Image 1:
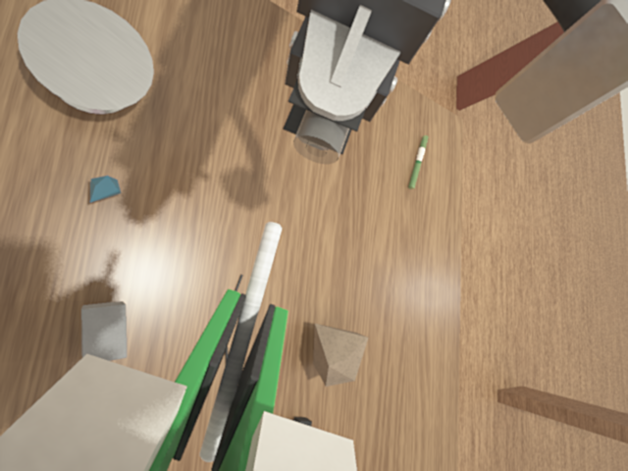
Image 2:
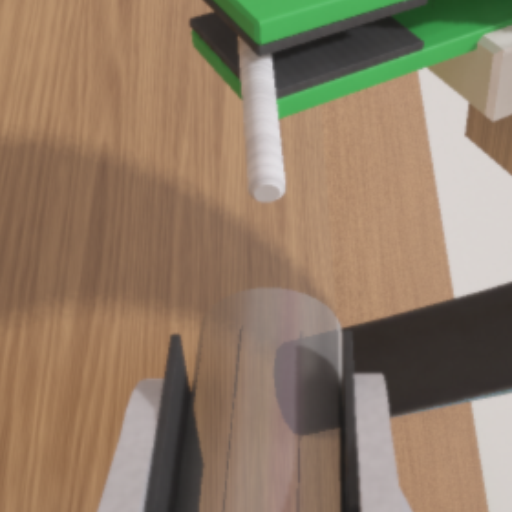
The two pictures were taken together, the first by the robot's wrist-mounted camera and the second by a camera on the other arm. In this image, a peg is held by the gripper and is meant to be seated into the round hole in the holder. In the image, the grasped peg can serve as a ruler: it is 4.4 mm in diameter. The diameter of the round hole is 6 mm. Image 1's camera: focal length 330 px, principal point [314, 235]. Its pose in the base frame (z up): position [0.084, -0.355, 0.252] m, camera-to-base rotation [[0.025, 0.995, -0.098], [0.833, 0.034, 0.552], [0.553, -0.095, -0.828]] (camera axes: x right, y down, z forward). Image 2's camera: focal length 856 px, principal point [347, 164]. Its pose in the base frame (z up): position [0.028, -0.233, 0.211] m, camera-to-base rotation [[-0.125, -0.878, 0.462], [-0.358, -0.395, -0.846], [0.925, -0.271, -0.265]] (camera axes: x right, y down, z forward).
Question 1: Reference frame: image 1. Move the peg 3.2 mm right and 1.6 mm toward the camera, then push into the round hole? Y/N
No. Tilt the peg's back end 6° left and 6° toward the camera, pivoting on its tip. Then make that move, and push it straight in.
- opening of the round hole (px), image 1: [315, 150]
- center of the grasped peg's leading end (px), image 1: [274, 223]
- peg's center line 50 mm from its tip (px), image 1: [218, 421]
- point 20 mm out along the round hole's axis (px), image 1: [291, 214]
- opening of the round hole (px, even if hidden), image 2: [270, 335]
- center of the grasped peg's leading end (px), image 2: [267, 193]
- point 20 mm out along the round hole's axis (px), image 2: [279, 193]
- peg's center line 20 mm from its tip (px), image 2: [257, 83]
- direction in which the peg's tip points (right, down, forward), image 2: [0.13, 0.71, -0.69]
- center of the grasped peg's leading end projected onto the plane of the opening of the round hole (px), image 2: [255, 356]
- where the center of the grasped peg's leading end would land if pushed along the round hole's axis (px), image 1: [304, 149]
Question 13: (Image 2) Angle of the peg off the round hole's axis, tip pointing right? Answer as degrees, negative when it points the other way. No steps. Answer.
+7
